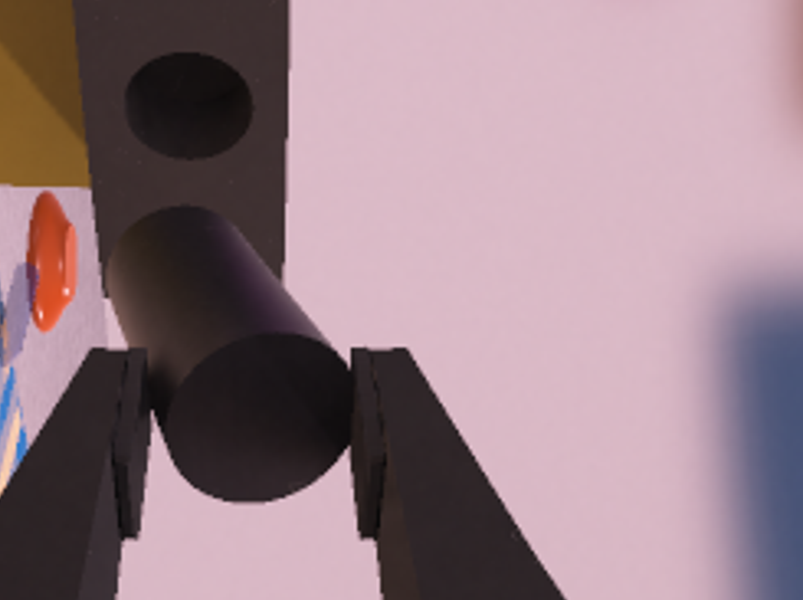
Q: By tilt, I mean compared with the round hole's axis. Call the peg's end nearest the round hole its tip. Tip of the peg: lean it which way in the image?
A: Right

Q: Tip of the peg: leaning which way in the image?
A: Left

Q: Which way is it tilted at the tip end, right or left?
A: left

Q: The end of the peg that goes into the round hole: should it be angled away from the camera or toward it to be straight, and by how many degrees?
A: Toward the camera, 22.3°

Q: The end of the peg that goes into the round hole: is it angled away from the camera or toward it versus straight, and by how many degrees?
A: Away from the camera, 22.3°

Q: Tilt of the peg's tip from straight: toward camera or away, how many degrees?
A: Away, 22.3°
